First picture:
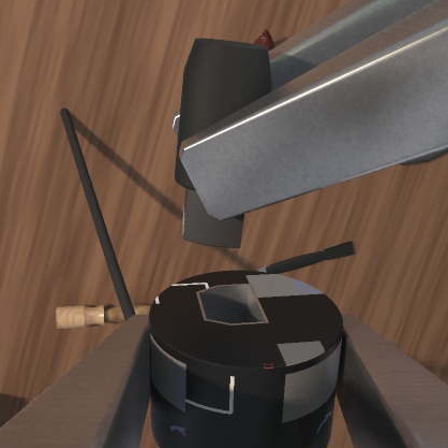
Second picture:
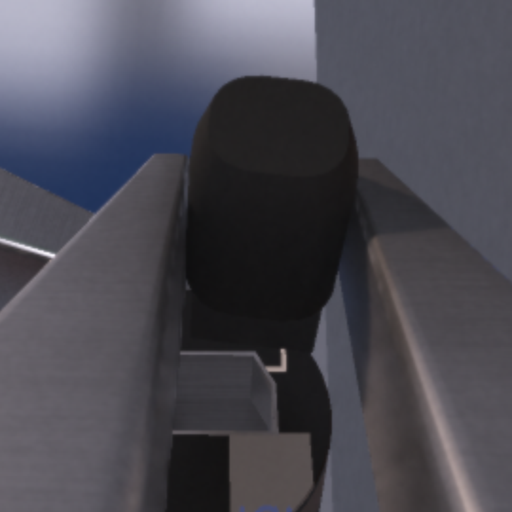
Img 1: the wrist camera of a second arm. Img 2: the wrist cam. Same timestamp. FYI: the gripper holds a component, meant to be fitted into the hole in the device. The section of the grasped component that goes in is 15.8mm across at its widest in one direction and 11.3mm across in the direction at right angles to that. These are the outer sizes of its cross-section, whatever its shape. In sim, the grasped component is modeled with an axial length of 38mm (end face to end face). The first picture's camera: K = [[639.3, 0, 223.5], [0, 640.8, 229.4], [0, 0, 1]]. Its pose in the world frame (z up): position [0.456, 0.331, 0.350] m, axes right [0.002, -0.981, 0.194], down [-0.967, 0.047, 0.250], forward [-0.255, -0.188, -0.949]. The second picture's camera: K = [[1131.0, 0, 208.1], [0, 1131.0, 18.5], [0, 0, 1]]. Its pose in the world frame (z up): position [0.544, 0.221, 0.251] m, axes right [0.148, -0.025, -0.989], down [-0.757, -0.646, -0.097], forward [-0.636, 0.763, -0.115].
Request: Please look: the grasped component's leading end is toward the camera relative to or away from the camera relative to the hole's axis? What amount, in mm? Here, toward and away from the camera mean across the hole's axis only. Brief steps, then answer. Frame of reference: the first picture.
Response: The first picture: tip at (209, 232), hole at (229, 303)
The second picture: tip at (254, 307), hole at (213, 392)
Let g be the gap along the axis, d the offset away from the first picture's camera, and s the offset to the right in the first picture
s ≈ -4.6 mm
In the first picture it looks 14.5 mm out along the axis: 0.88 g + 0.48 d + 0.01 s = 14.5
In the second picture it looks 5.1 mm across the axis (right is positive): 0.99 d - 0.14 s = 5.1
Solving: g = 14.1 mm, d = 4.5 mm
=> Away, 4.5 mm
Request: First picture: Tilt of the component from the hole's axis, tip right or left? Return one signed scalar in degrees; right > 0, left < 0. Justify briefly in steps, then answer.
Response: Tip at (209, 232)
30 mm back along its center line: (226, 85)
If it were straight, that would be at (213, 85)
The difference has a component of 13.2 px right
At about 5.25 px/mm, that's 13.2 / 5.25 = 2.5 mm
Its rear end leans asin(2.5 / 30) = 5° that way, so its tip points left
=> -5
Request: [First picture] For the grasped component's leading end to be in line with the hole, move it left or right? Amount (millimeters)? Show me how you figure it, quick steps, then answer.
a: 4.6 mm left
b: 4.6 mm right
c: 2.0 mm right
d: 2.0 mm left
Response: Tip at (209, 232), hole at (229, 303)
Gap along the axis ≈ 14.2 mm
Pushed straight in, it lands at (208, 293)
Its miss has a component of 21.5 px left
Scale that way ≈ 4.71 px/mm
Offset = 21.5 / 4.71 = 4.6 mm
=> b
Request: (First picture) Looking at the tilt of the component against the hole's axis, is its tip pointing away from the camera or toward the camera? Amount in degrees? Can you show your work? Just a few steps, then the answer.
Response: Tip at (209, 232)
30 mm back along its center line: (226, 85)
If it were straight, that would be at (213, 85)
The difference has a component of 1.1 px away from the camera
At about 0.91 px/mm, that's 1.1 / 0.91 = 1.2 mm
Its rear end leans asin(1.2 / 30) = 2° that way, so its tip points toward the camera
=> Toward, 2°
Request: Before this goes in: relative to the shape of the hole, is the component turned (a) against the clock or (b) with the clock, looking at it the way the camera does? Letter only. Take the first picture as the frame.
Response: b
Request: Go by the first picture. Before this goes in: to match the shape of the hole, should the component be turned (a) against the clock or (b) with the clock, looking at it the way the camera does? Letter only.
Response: a
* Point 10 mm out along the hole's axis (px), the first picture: (231, 260)
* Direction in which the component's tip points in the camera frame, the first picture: [-0.11, 0.93, 0.34]
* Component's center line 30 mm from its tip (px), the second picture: (273, 168)
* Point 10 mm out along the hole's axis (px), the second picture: (214, 350)
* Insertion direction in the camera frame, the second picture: [-0.01, 0.76, 0.65]
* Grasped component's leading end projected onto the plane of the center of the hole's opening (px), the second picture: (250, 368)
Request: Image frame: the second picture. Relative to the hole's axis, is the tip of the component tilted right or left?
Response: Left
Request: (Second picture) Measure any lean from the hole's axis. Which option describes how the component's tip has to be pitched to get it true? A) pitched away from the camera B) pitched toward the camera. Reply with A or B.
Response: B
